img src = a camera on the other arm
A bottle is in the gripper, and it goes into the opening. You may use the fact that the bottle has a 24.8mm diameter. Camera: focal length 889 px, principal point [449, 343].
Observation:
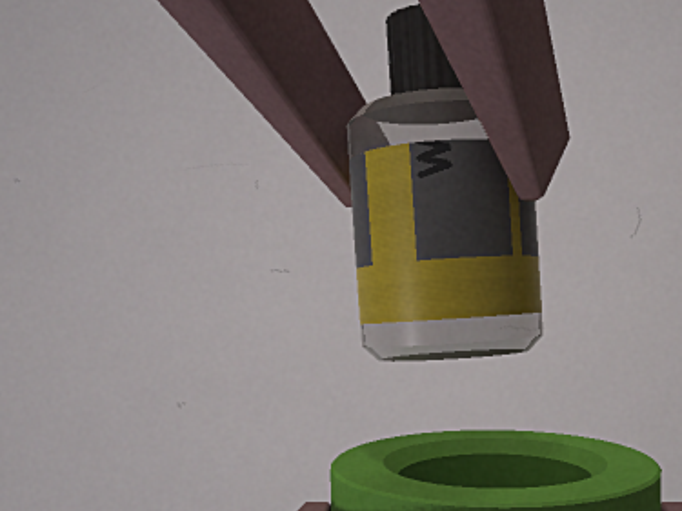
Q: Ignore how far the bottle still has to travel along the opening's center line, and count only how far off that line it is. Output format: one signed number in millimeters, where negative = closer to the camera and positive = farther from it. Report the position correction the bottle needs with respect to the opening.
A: -1.8
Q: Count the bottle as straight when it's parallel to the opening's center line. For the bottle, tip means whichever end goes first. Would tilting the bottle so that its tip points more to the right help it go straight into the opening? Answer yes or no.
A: no
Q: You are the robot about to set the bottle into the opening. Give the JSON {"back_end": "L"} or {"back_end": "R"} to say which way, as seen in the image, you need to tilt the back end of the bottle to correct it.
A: {"back_end": "R"}
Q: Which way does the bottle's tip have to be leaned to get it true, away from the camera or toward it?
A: Away
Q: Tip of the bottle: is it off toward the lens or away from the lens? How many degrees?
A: Toward the lens, 3°
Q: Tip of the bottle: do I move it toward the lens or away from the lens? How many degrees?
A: Away from the lens, 3°
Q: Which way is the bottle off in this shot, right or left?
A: It's off to the left.
